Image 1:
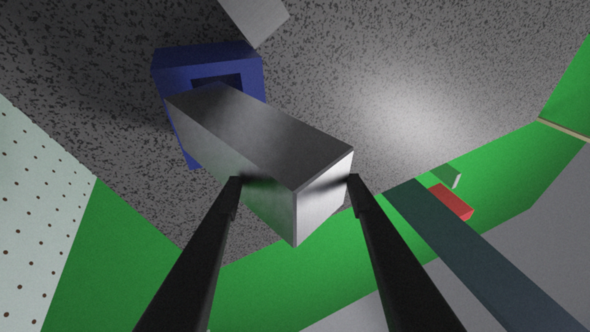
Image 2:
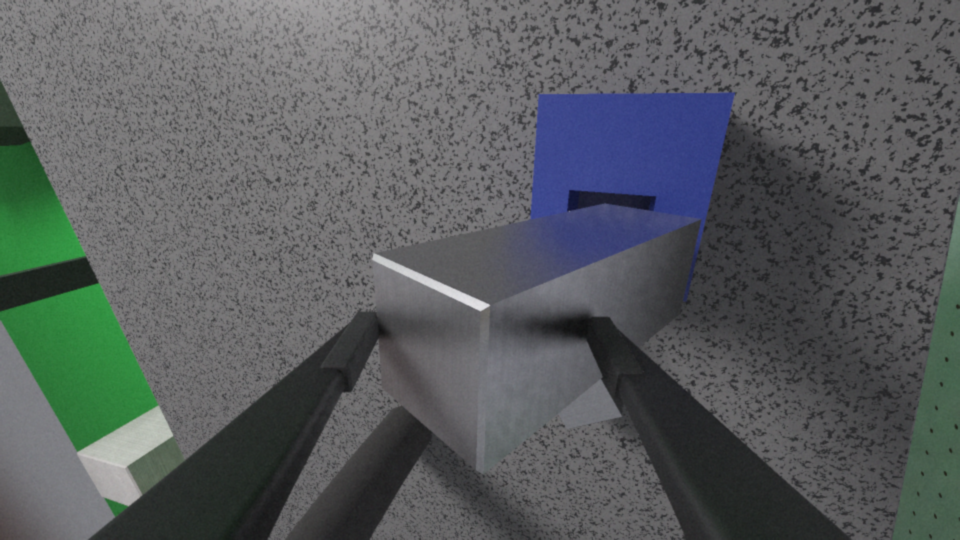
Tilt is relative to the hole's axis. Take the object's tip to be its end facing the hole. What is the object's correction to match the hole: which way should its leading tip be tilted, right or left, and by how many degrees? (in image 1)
Right, 24 degrees
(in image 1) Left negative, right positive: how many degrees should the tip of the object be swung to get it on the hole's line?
24°
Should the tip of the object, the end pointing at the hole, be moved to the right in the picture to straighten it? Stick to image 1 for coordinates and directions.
Yes
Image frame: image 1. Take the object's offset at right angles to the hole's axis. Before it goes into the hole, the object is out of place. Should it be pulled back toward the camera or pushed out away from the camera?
Pushed out
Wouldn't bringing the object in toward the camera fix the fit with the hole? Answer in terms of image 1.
No
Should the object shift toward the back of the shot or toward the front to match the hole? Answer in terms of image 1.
Toward the back
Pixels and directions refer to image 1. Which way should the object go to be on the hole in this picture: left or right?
right
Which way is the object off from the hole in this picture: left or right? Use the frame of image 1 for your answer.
left
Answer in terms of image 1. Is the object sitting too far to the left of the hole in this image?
Yes
